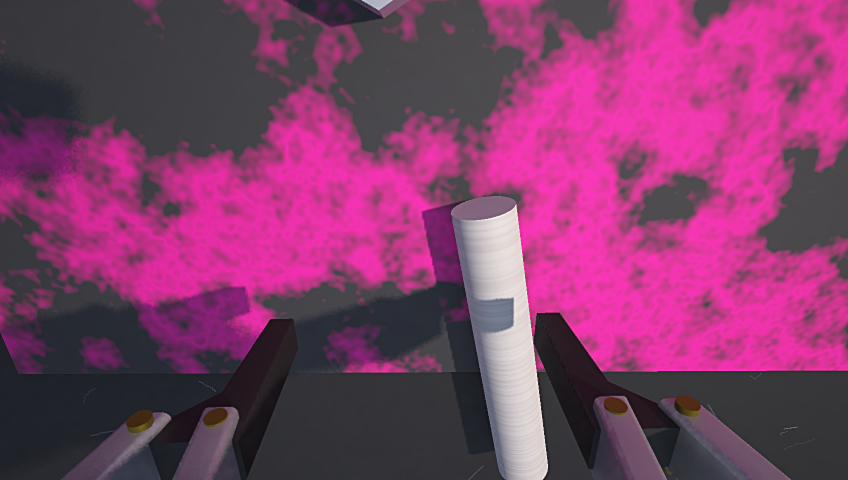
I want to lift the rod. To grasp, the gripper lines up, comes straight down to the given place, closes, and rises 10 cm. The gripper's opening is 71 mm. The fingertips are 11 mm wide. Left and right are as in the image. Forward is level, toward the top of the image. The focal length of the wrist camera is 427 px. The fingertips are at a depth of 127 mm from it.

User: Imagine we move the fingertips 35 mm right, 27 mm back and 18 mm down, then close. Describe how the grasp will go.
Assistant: It slips out of the fingers as they lift.

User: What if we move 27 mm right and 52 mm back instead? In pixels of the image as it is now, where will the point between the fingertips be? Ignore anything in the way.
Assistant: [495, 457]
